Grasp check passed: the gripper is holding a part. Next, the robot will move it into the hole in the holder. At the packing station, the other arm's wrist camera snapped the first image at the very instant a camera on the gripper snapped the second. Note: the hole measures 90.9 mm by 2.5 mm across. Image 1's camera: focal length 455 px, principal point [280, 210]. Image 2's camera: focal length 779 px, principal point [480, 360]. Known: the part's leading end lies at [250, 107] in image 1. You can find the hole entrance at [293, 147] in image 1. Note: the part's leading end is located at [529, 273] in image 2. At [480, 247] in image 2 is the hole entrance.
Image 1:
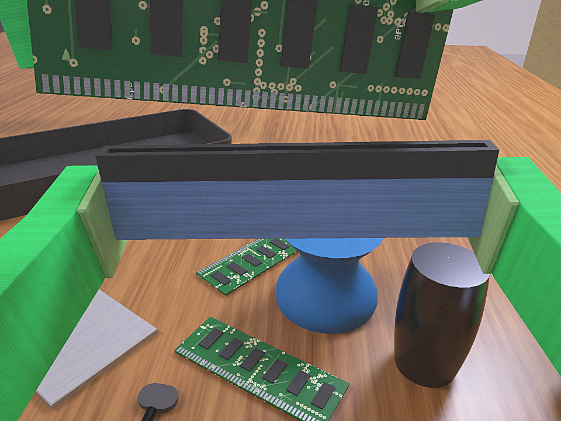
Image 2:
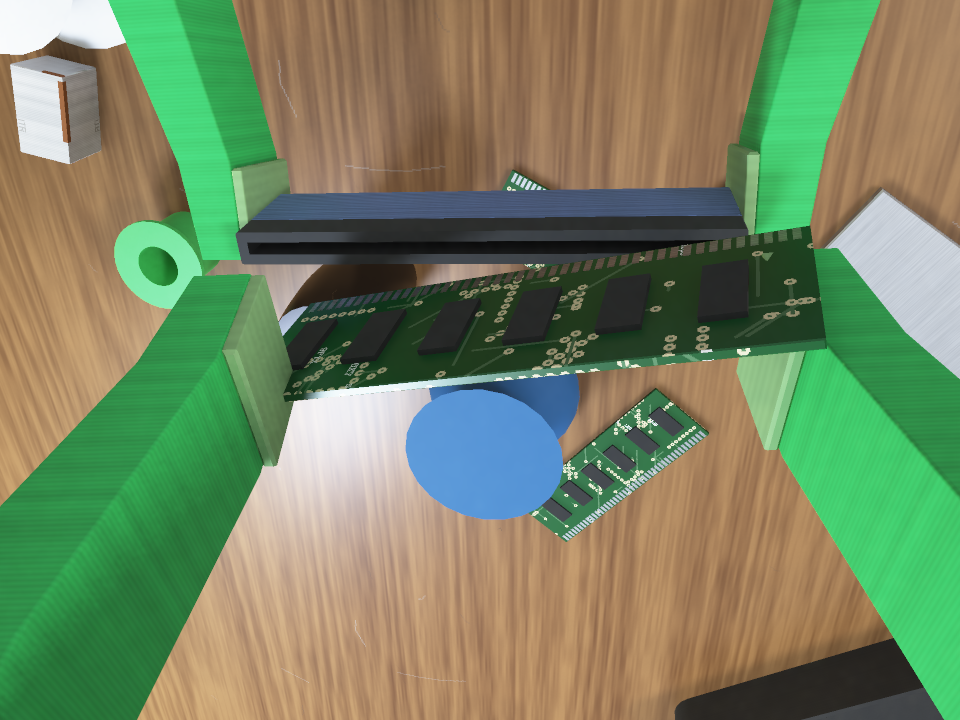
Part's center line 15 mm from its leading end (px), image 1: [256, 38]
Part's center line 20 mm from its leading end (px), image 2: [500, 335]
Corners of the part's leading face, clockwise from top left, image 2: [320, 301], [794, 227], [795, 236], [324, 308]
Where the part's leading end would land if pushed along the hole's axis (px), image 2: [533, 251]
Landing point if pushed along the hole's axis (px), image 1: [252, 147]

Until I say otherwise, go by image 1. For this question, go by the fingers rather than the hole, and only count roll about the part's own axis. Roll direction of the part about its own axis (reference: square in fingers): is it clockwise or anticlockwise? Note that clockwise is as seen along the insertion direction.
Anticlockwise

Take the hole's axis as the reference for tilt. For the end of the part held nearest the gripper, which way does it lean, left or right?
right

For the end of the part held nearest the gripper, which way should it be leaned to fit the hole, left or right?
left

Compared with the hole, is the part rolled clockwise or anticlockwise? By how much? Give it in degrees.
13° anticlockwise

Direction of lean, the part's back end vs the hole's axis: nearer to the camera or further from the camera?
Further

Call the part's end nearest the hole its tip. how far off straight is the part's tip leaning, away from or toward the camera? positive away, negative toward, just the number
-5°

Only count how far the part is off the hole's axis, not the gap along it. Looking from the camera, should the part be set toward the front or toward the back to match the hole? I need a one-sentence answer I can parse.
It should be set toward the front.

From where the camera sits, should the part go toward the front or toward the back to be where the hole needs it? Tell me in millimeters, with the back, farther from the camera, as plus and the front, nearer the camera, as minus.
-1.4 mm
